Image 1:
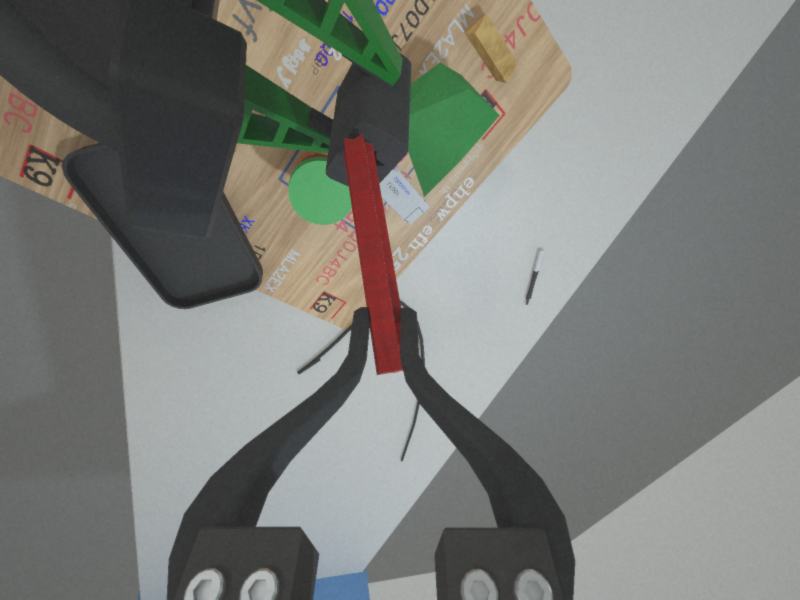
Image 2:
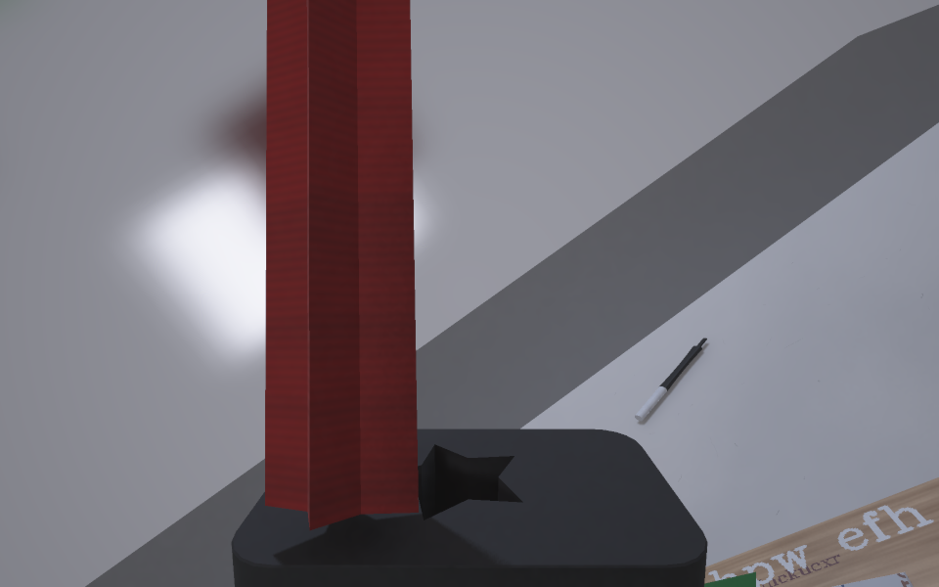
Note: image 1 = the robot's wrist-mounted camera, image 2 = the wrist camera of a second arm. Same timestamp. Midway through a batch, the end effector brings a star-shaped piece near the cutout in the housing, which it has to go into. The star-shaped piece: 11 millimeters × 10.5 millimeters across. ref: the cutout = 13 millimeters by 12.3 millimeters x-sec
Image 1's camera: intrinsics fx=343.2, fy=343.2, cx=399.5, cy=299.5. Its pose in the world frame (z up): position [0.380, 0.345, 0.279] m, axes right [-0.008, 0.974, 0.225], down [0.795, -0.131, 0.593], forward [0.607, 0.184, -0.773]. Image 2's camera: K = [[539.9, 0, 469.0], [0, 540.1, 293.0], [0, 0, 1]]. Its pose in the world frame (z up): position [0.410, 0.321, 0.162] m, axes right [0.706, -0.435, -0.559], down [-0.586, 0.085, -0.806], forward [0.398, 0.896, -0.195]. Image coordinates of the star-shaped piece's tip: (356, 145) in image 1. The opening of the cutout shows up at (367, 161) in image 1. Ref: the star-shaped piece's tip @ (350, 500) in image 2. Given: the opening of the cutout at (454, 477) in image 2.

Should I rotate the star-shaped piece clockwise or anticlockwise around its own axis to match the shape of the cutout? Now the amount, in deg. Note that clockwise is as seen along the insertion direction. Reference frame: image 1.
clockwise, 6°
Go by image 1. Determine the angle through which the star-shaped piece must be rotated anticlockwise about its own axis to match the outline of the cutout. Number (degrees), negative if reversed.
-6
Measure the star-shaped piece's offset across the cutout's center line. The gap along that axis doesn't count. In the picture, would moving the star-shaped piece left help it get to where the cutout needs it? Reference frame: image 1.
No
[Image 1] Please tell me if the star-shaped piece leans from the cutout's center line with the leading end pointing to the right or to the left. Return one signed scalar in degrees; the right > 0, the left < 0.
-13
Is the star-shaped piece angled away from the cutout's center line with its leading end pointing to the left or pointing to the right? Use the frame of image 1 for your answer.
left
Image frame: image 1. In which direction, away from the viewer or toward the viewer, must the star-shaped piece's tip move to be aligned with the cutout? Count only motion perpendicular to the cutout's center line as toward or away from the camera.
away
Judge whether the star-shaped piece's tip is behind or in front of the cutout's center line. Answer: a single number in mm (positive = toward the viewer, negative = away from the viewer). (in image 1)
9.7
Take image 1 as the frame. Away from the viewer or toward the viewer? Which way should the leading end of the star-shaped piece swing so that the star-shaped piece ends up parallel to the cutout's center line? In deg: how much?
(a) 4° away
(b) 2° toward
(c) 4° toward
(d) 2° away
a
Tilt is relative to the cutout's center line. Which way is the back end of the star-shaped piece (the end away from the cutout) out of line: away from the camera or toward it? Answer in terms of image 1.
Away from the camera
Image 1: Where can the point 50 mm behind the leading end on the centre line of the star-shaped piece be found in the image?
(377, 275)
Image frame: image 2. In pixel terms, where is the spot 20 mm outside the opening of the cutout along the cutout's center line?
(453, 243)
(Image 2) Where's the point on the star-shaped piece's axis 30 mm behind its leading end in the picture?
(347, 85)
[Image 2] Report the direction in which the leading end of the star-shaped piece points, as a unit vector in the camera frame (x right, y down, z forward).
[0.02, 1.00, -0.07]
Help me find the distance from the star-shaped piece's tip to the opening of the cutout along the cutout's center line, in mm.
2.6 mm
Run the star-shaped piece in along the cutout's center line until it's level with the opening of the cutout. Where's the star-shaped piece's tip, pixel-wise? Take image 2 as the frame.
(351, 534)
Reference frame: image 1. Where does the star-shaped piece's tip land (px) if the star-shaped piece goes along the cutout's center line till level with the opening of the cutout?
(357, 139)
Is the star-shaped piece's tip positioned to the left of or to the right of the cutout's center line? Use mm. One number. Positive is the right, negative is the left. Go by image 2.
-8.0
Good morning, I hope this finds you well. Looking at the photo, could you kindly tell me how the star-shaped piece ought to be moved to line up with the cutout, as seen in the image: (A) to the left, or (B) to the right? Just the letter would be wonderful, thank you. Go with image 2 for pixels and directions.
B
